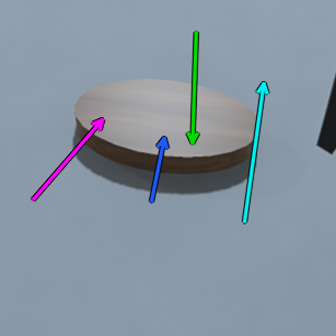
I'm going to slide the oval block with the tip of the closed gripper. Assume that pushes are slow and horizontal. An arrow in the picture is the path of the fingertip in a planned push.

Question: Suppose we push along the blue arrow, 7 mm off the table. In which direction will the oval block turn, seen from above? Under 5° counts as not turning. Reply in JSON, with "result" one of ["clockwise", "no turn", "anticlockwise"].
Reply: {"result": "no turn"}
